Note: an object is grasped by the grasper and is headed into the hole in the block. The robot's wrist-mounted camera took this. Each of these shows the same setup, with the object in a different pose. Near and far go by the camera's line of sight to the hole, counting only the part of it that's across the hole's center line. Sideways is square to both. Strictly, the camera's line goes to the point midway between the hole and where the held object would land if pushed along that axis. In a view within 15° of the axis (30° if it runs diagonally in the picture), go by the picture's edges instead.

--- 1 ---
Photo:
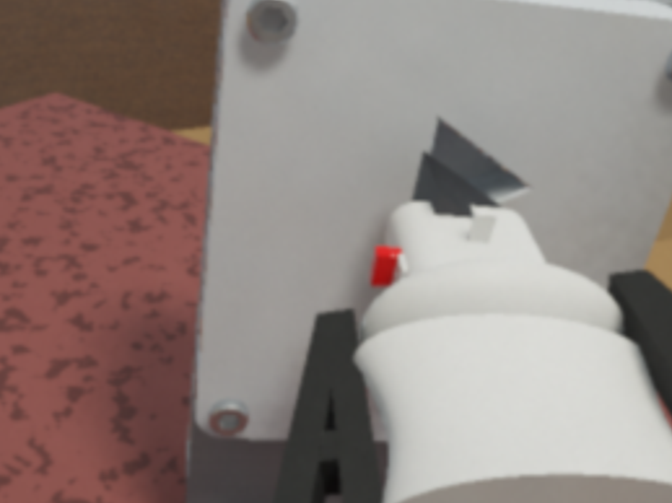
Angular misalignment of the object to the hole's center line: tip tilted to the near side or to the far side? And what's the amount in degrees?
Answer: 1.3° to the near side

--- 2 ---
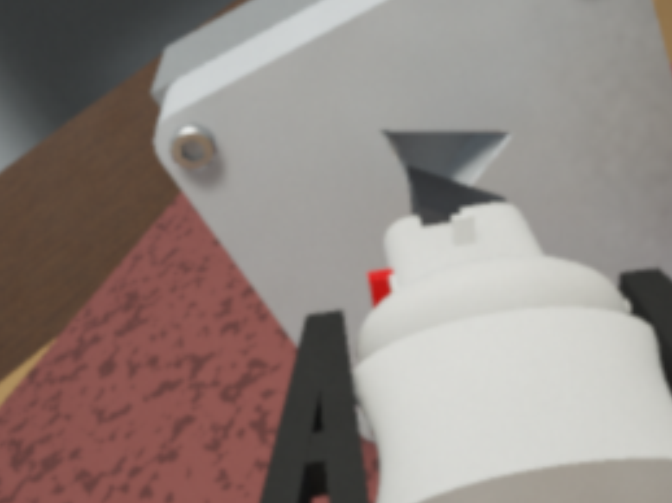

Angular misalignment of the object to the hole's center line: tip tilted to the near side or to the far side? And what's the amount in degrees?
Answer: 2.4° to the far side

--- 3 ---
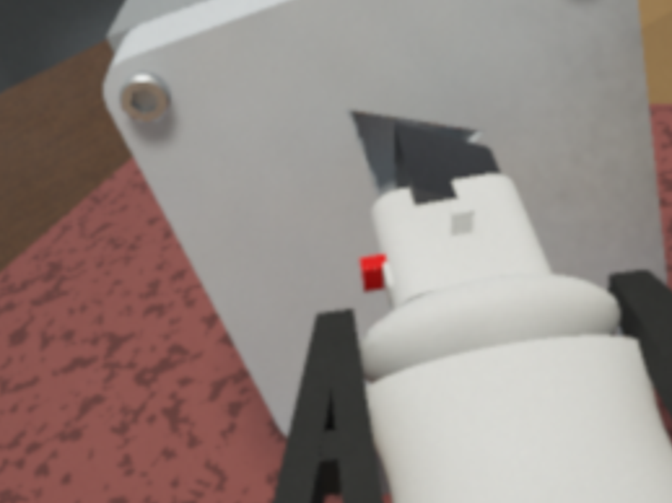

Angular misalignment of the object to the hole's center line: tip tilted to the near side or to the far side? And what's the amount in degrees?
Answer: 16.8° to the near side

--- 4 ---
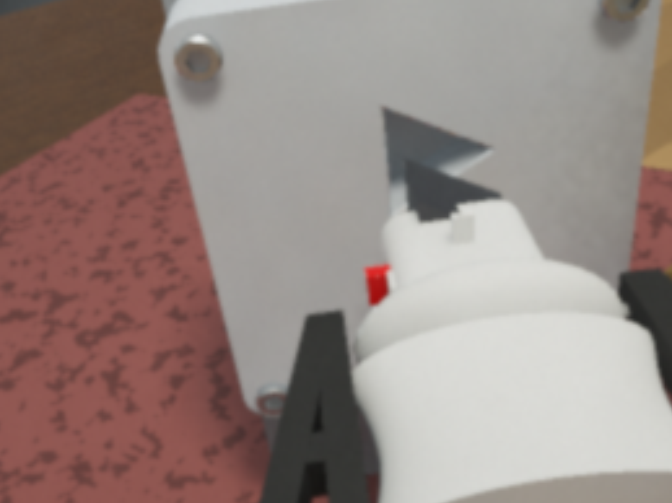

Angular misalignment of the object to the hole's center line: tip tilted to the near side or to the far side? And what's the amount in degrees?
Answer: 0.0°

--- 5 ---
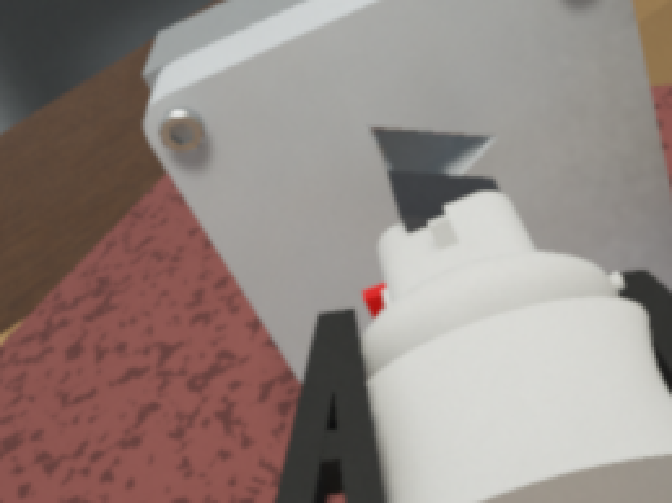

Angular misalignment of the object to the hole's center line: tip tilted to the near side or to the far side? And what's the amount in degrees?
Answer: 0.0°

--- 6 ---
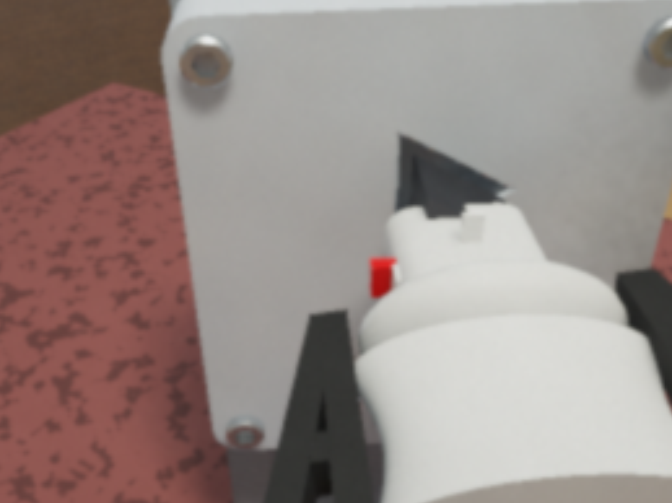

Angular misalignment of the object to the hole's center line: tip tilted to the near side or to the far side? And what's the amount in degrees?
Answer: 0.0°

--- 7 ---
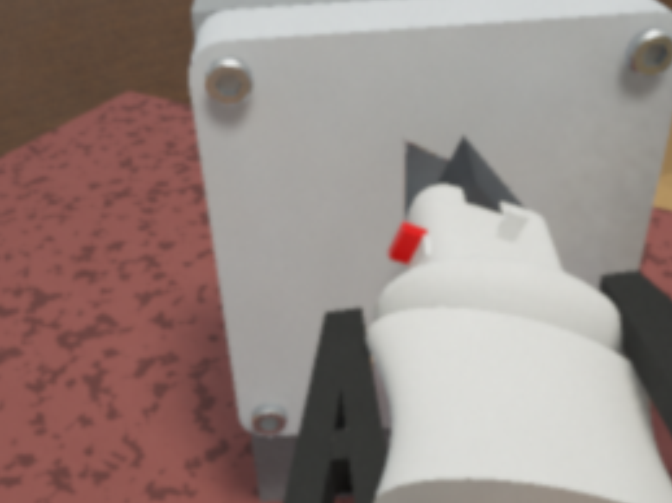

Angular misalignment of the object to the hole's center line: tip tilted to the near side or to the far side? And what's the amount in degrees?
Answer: 1.6° to the near side

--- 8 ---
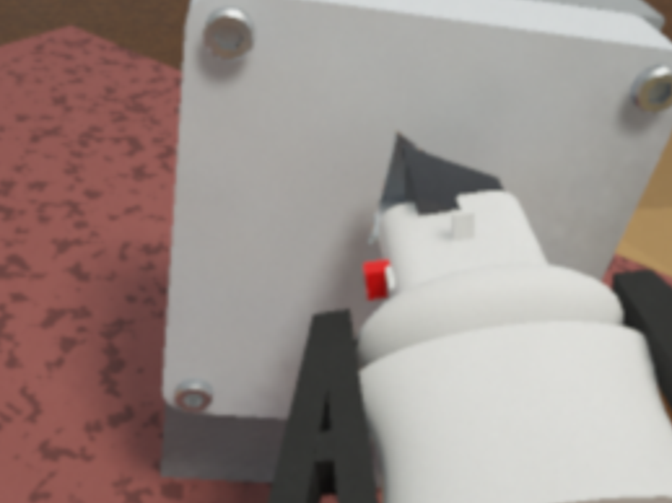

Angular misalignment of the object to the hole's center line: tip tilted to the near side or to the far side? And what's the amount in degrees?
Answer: 3.2° to the near side
